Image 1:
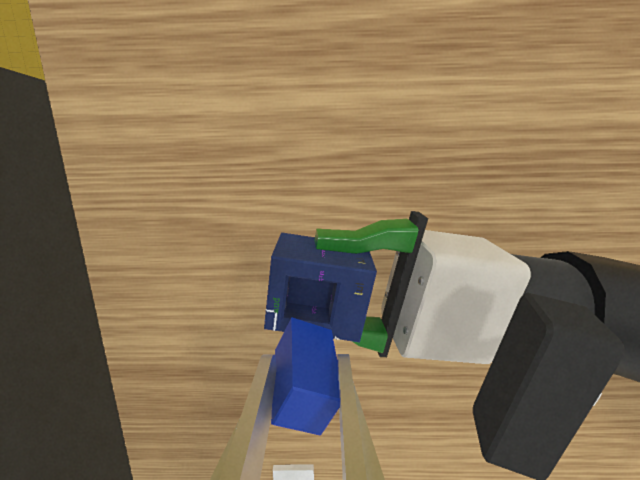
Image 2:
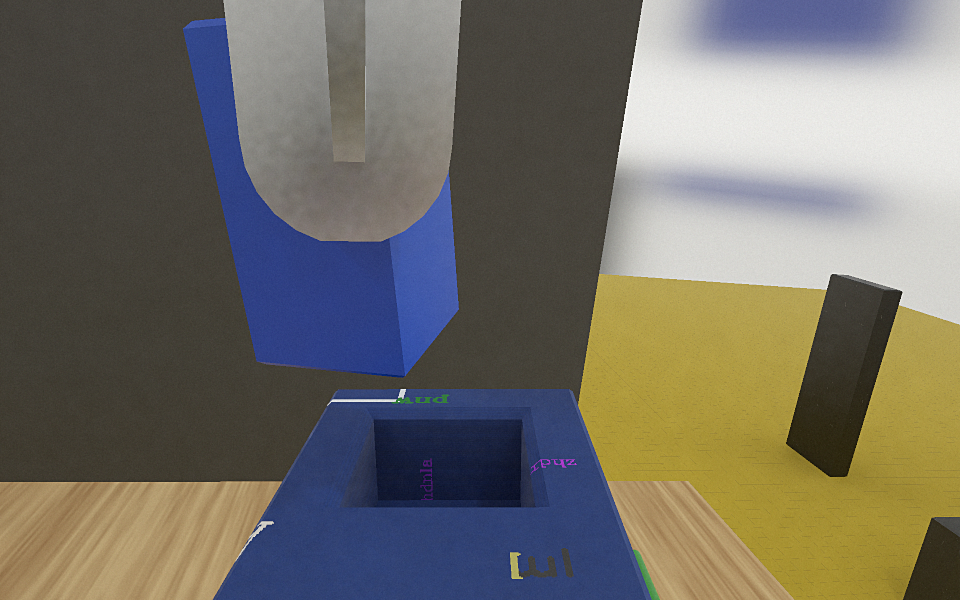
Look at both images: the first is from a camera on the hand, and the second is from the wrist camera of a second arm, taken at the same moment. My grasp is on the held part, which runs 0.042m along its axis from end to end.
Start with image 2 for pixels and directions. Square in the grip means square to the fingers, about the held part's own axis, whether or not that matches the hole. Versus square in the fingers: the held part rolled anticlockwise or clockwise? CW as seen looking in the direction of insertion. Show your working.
Across its leading end, its midline runs from (306, 333) to (430, 343)
Square in the fingers, that would run from (295, 346) to (434, 329)
So it's rolled about 26° clockwise
=> Clockwise
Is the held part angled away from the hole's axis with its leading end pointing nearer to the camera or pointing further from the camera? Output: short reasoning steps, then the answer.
If it were straight, the held part would be seen about 72° from end-on
It's seen about 66° from end-on
Its tail end leans 72 - 66 = 6° nearer to the camera, so its leading end points further from the camera
=> Further
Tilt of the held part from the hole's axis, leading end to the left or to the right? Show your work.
Leading end at (366, 338)
10 mm back along its center line: (357, 273)
If it were straight, that would be at (362, 271)
The difference has a component of 4.8 px to the left
At about 7.18 px/mm, that's 4.8 / 7.18 = 0.7 mm
Its tail end leans asin(0.7 / 10) = 4° that way, so its leading end points to the right
=> Right
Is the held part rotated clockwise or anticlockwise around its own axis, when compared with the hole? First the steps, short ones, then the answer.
Across its leading end, its midline runs from (306, 333) to (430, 343)
Matched to the hole, that would run from (298, 341) to (434, 334)
So it's rolled about 16° clockwise
=> Clockwise
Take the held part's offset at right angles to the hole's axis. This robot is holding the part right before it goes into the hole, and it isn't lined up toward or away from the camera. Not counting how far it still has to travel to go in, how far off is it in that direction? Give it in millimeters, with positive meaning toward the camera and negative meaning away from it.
-2.6 mm
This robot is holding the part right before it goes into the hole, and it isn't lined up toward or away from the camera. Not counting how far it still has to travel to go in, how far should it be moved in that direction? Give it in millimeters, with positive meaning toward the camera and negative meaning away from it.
+2.6 mm
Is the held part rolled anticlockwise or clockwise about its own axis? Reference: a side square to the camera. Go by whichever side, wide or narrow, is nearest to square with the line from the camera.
Clockwise
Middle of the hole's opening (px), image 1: (309, 302)
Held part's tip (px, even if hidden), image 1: (303, 338)
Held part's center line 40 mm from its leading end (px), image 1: (307, 408)
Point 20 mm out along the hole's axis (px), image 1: (307, 323)
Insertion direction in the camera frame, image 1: [0.03, -0.36, 0.93]
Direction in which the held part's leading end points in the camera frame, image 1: [-0.08, -0.42, 0.90]
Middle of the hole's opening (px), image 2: (442, 449)
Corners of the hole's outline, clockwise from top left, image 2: (373, 411), (522, 411), (536, 499), (337, 500)
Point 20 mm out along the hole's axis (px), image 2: (440, 325)
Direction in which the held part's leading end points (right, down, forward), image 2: [0.05, 0.93, 0.37]
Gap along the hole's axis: 17.7 mm
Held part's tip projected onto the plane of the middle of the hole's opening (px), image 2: (372, 446)
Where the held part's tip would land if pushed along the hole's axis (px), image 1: (305, 318)
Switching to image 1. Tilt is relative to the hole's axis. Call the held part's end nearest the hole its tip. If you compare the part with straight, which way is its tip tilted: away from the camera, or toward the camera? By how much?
Toward the camera, 3 degrees
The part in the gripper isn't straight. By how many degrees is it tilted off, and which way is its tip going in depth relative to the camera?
3°, tip toward the camera
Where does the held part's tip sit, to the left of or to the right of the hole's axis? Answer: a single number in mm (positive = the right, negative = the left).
-1.6
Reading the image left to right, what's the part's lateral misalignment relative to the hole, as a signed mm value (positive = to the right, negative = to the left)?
-1.6 mm
